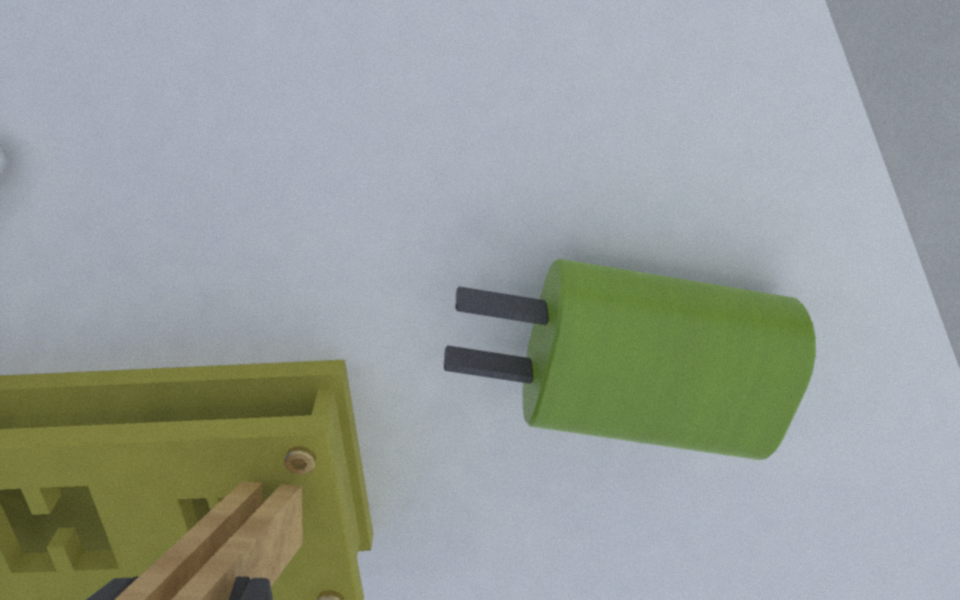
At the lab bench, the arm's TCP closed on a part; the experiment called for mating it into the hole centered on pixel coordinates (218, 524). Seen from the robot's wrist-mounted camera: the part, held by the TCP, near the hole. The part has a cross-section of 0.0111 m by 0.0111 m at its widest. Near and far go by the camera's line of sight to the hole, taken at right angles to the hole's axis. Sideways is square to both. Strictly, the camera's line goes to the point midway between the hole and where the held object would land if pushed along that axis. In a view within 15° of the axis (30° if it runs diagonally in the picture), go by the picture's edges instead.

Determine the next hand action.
Swing the part's tail end 14° right and 16° to the far side, pivoting on its leading end. Twist it 3° counterclockwise, as seen from its tail end. Shift the part 8.7 mm left and 10.2 mm to the far side. Then guide it straight in.

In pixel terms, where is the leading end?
(273, 512)

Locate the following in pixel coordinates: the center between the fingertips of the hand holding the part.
(196, 591)

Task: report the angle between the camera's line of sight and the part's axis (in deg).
32°

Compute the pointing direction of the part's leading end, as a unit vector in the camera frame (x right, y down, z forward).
[0.13, -0.17, 0.98]

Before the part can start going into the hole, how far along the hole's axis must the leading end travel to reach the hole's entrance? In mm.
3.5 mm

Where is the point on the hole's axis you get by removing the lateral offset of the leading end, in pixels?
(213, 538)

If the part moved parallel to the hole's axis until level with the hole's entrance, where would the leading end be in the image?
(277, 498)
